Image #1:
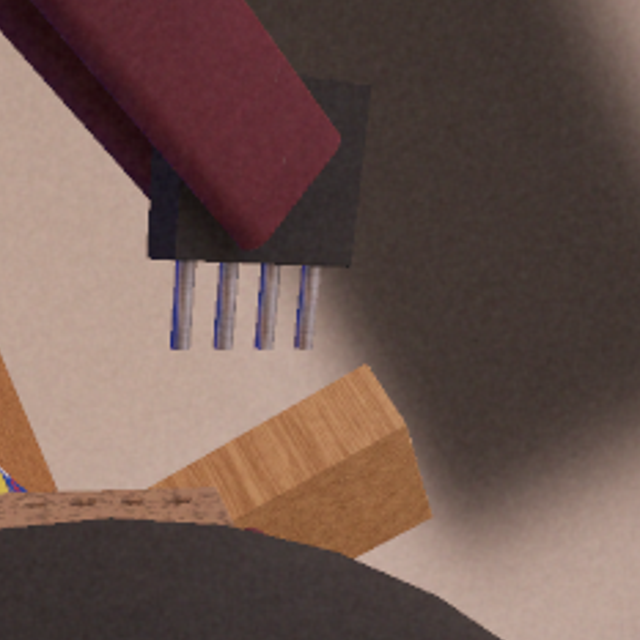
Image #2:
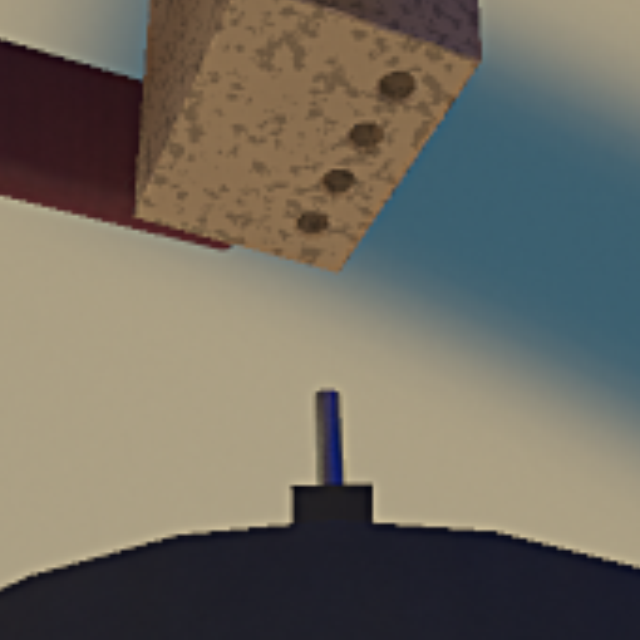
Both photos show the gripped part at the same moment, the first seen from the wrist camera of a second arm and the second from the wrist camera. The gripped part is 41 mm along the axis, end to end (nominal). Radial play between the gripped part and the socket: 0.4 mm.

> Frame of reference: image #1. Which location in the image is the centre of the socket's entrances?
(105, 501)
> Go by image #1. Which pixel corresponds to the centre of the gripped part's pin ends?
(243, 349)
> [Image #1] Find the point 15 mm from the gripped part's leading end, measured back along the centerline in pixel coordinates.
(251, 253)
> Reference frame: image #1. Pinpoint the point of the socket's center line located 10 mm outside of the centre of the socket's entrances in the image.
(104, 442)
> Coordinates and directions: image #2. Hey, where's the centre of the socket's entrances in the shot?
(352, 161)
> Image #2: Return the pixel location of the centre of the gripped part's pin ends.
(327, 443)
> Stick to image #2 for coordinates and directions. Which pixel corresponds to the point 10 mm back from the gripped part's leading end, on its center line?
(330, 516)
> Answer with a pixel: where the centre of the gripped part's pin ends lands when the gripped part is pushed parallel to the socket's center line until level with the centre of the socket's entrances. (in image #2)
(327, 292)
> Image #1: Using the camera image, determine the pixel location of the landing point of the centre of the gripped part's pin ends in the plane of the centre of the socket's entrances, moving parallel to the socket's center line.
(238, 485)
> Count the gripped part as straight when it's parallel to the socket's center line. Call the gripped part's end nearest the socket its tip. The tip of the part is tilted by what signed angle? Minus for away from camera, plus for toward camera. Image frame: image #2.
+5°
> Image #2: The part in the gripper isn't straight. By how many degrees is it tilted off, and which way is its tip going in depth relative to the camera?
5°, tip toward the camera
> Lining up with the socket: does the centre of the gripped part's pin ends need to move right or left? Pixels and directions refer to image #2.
right
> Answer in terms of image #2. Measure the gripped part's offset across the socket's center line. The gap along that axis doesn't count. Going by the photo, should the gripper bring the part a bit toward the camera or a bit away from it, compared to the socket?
A bit toward the camera, 24.0 mm.
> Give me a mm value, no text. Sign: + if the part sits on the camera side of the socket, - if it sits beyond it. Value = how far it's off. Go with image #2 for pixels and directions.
-24.0
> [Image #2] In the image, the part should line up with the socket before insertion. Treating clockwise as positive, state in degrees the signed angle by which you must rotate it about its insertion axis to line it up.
+24°
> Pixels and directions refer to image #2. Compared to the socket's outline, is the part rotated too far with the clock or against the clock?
against
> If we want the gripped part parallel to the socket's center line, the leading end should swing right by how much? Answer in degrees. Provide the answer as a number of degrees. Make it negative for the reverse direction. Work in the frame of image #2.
2
